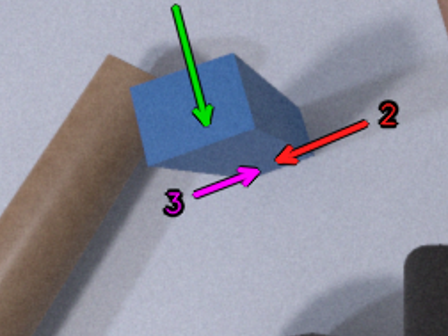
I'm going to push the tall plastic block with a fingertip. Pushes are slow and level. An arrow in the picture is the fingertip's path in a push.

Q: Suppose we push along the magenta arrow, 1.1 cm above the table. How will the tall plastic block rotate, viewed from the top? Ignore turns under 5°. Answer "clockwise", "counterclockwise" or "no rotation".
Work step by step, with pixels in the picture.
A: The push goes from [195, 194] to [256, 171].
In the picture, it goes mostly right.
The center of mass is at [243, 129]. Projected to the push's height, it's at [268, 140].
The push's line passes below the center of mass.
Pushing right, below the center of mass, turns it counterclockwise.
Answer: counterclockwise
